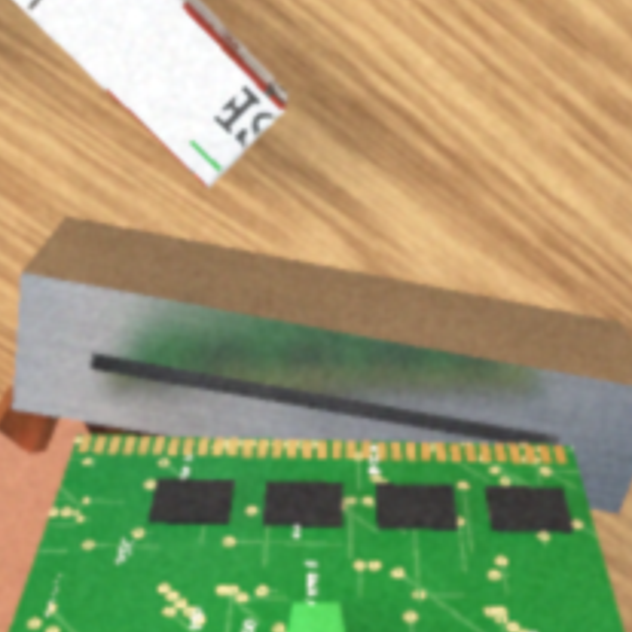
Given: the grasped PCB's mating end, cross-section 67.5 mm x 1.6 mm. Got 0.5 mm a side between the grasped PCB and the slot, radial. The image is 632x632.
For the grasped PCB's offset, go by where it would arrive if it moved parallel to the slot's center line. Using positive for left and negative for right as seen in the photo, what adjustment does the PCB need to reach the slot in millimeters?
-1 mm

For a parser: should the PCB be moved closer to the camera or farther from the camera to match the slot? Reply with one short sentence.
It should be moved closer to the camera.

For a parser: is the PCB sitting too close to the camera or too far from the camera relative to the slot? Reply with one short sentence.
It is too far from the camera.

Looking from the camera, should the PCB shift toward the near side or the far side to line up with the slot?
Near side

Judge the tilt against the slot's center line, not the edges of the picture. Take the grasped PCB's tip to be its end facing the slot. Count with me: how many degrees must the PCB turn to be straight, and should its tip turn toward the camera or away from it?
9 degrees, away from the camera.

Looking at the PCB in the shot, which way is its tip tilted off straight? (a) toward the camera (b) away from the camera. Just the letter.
a

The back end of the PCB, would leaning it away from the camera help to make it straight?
No

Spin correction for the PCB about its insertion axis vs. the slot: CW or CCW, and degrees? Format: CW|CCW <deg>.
CW 11

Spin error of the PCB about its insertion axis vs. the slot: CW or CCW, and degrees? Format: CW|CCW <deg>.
CCW 11

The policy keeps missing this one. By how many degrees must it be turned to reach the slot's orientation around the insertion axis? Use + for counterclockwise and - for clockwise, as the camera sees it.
-11°
